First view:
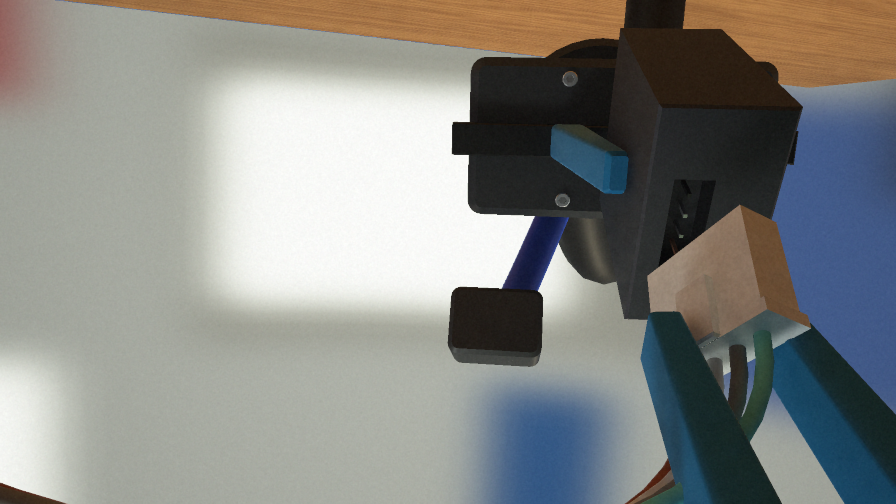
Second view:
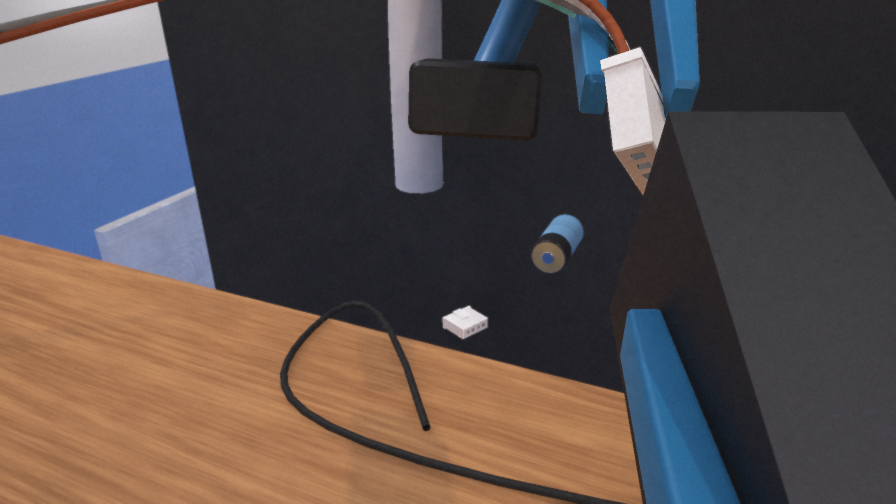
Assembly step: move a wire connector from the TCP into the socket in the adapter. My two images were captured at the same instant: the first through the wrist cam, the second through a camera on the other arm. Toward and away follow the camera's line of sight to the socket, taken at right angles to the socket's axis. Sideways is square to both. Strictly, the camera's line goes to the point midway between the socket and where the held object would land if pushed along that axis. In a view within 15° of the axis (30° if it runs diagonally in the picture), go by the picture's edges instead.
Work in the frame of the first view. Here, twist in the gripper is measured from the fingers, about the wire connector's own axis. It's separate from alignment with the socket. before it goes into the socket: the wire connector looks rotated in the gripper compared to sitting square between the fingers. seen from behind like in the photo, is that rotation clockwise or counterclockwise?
clockwise
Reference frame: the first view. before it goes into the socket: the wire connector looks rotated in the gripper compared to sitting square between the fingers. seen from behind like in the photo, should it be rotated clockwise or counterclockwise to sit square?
counterclockwise
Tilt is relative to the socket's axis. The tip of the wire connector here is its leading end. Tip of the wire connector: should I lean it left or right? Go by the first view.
Left.
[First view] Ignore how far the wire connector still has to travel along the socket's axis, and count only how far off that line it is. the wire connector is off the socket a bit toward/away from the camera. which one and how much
toward, 6.9 mm
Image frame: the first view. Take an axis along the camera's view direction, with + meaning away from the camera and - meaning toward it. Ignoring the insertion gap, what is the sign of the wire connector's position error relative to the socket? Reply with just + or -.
-
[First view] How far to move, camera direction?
6.9 mm away from the camera.
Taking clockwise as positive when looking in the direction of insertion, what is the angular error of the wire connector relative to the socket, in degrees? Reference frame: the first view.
29°
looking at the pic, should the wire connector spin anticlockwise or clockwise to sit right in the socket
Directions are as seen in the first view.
anticlockwise
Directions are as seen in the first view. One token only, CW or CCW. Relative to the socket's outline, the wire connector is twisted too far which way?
CW
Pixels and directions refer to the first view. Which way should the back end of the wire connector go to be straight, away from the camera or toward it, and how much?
Toward the camera, 16 degrees.
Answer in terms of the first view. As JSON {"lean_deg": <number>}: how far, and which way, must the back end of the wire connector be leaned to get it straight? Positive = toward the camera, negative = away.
{"lean_deg": 16}
